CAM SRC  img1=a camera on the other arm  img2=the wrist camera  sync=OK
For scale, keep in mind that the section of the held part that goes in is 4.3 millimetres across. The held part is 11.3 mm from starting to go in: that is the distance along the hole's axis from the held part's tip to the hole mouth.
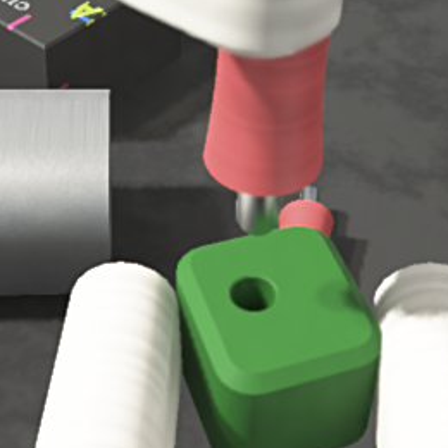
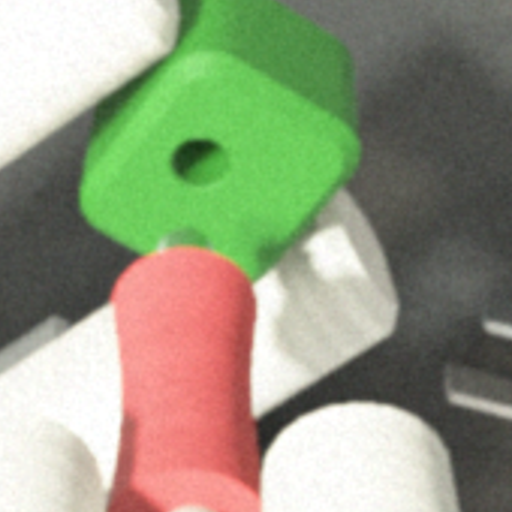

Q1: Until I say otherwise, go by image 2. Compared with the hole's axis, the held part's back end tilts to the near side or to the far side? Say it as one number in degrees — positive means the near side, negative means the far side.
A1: 1
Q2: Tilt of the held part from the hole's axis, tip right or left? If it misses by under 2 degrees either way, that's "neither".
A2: Left
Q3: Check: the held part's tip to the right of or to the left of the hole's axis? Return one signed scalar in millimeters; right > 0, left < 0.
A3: -0.7
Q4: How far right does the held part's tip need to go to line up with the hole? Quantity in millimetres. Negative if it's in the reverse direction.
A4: 0.7
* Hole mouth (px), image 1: [253, 293]
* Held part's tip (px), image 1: [257, 224]
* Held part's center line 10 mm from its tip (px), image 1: [264, 146]
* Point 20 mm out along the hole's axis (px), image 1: [262, 153]
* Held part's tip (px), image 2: [185, 244]
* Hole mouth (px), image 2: [200, 163]
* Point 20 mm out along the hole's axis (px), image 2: [190, 306]
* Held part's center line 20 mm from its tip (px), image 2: [186, 404]
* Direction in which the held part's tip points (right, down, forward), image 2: [0.01, -0.52, 0.85]
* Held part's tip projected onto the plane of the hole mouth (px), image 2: [191, 167]
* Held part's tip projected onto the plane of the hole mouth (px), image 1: [252, 299]
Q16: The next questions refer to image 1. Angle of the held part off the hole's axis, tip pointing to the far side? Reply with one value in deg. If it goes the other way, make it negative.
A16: -2
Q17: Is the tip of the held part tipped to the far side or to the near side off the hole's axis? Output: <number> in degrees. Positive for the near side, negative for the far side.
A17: 2
